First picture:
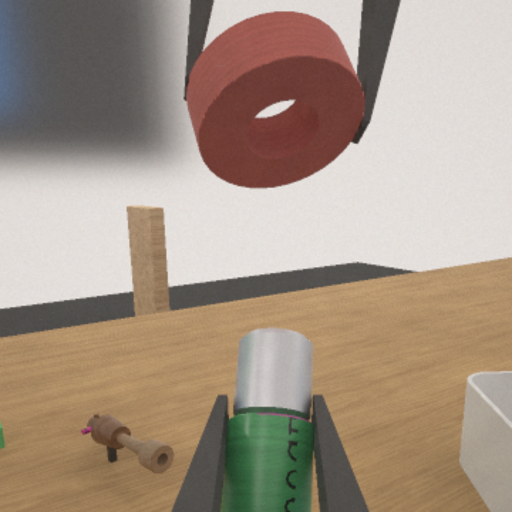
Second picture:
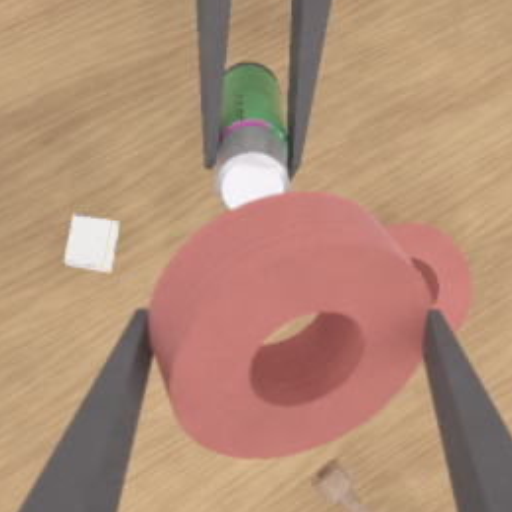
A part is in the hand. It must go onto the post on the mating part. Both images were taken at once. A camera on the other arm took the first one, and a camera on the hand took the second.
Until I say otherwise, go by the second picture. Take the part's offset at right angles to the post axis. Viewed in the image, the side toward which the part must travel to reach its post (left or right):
Left
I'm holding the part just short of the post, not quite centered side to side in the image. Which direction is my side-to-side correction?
Leftward.
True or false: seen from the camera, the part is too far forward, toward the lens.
True
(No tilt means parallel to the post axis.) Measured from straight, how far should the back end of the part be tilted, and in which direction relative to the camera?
8°, toward the camera
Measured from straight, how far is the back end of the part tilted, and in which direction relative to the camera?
8°, away from the camera
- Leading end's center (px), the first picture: (282, 131)
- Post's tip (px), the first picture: (276, 339)
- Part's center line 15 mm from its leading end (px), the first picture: (271, 99)
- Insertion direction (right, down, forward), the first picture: [-0.06, 0.94, -0.35]
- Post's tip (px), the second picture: (252, 189)
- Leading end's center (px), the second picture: (275, 300)
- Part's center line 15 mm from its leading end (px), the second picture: (299, 344)
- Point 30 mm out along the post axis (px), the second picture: (254, 236)
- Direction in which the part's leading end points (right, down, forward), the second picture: [-0.36, -0.56, 0.75]
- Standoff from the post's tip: 7.4 cm
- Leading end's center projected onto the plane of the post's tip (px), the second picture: (264, 166)
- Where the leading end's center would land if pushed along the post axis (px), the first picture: (269, 329)
